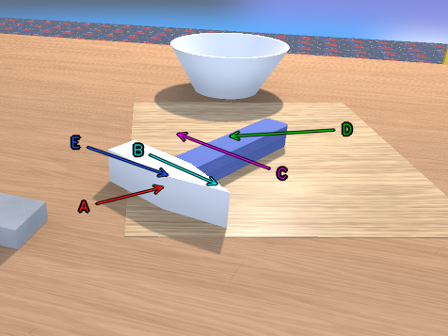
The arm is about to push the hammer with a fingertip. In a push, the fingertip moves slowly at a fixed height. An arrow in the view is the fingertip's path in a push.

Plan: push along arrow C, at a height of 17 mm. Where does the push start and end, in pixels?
From [269, 168] to [178, 134]

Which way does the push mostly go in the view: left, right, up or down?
left

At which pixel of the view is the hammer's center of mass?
[166, 175]

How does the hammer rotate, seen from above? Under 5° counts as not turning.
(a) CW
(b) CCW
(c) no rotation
b
